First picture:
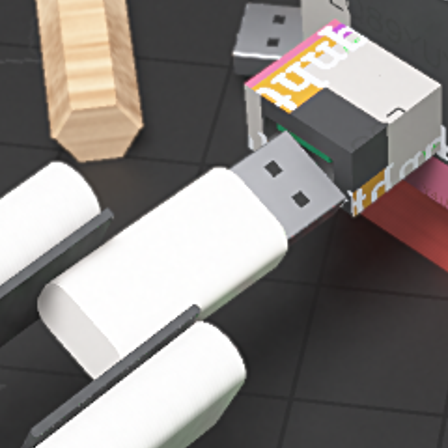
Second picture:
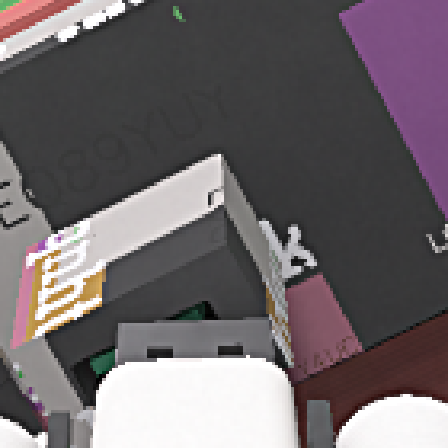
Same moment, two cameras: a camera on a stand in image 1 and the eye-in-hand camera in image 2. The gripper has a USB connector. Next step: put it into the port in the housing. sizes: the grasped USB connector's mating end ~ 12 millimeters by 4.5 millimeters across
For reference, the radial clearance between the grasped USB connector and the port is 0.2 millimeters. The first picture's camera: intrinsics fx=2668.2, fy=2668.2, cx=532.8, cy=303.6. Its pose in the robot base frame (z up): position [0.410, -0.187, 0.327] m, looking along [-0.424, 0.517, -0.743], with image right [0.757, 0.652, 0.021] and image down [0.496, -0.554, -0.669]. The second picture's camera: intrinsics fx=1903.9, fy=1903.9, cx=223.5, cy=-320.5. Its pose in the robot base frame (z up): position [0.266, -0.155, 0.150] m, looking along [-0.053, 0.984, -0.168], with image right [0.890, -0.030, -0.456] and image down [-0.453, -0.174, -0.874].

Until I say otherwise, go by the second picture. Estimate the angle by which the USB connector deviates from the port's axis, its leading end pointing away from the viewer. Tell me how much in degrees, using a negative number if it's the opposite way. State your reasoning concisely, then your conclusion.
Leading end at x=195, y=347
10 mm back along its center line: x=195, y=407
If it were straight, that would be at x=197, y=418
The difference has a component of 11.0 px toward the viewer
At about 12.57 px/mm, that's 11.0 / 12.57 = 0.9 mm
Its back end leans asin(0.9 / 10) = 5° that way, so its leading end points away from the viewer
Answer: 5

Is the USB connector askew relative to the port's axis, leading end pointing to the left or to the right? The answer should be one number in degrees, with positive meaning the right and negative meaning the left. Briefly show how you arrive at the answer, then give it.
Leading end at x=195, y=347
10 mm back along its center line: x=195, y=407
If it were straight, that would be at x=197, y=418
The difference has a component of 2.0 px to the left
At about 13.7 px/mm, that's 2.0 / 13.7 = 0.1 mm
Its back end leans asin(0.1 / 10) = 1° that way, so its leading end points to the right
Answer: 1

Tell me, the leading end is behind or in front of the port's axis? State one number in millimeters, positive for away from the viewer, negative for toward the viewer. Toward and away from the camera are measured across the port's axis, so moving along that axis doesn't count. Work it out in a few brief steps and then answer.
The second picture: leading end at x=195, y=347, port at x=152, y=357
The first picture: leading end at x=311, y=171, port at x=299, y=150
Let g be the gap along the axis, d the offset away from the second picture's camera, and s the offset to the right in the second picture
s ≈ 3.4 mm
In the second picture it looks -0.8 mm out along the axis: 0.49 g + 0.87 d - 0.02 s = -0.8
In the first picture it looks 0.4 mm out along the axis: 0.87 g + 0.48 d - 0.08 s = 0.4
Solving: g = 1.8 mm, d = -1.9 mm
Answer: -1.9

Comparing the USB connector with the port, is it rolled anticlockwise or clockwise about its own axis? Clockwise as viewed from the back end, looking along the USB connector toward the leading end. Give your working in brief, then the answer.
Across its leading end, its midline runs from x=118, y=350 to x=272, y=344
Matched to the port, that would run from x=127, y=381 to x=263, y=313
So it's rolled about 25° clockwise
Answer: Clockwise
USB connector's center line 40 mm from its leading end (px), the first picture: x=87, y=329
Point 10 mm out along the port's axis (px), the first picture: x=245, y=191
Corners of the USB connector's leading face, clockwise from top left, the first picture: x=286, y=128, x=347, y=197, x=336, y=213, x=275, y=145
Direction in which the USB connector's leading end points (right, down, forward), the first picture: [0.63, -0.51, 0.59]
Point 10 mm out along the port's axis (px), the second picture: x=151, y=428
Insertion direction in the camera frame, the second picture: [-0.03, -0.17, 0.98]
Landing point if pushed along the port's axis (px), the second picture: x=195, y=336
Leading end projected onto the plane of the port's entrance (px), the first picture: x=320, y=164
